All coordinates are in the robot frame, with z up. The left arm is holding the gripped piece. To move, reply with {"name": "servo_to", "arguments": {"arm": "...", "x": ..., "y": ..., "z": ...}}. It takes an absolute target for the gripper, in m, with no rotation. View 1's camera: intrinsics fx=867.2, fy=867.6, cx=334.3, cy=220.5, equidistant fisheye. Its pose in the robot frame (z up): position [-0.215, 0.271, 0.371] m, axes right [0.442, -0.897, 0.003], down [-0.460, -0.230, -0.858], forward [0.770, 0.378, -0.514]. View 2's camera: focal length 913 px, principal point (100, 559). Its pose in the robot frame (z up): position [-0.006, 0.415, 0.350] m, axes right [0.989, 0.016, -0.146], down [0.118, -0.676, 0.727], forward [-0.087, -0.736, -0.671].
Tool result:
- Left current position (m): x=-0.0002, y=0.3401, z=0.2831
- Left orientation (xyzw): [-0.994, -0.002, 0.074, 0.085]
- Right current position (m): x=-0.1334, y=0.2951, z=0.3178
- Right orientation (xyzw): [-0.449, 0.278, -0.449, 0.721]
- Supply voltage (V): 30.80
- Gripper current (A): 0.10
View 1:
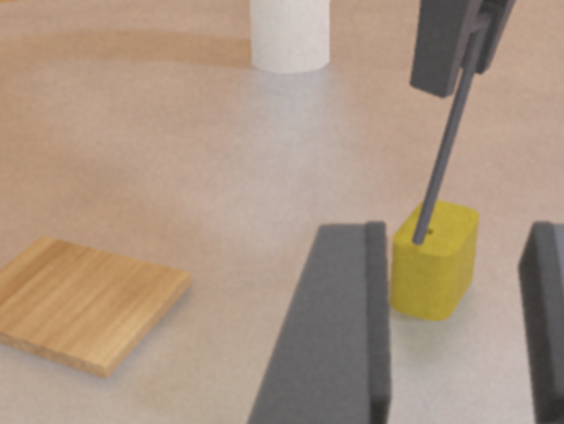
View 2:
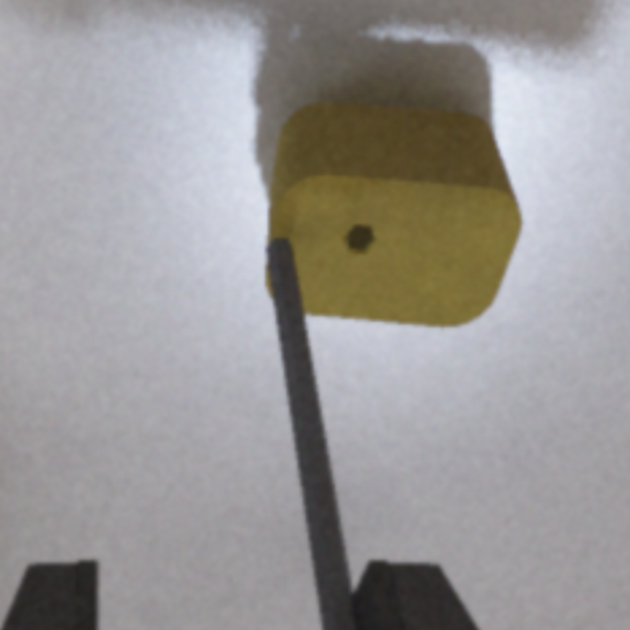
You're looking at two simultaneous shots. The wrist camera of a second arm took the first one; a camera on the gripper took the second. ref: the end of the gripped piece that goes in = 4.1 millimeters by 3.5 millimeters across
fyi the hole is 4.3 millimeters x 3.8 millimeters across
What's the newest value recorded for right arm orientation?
[-0.449, 0.278, -0.449, 0.721]
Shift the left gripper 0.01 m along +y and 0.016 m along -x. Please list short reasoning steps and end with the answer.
Now at x=-0.0002, y=0.3401, z=0.2831
Move by x=-0.0160, y=0.0100, z=0.0000
x: -0.0002 - 0.0160 = -0.0162
y: 0.3401 + 0.0100 = 0.3501
z: 0.2831 + 0.0000 = 0.2831
Answer: {"name": "servo_to", "arguments": {"arm": "left", "x": -0.0162, "y": 0.3501, "z": 0.2831}}
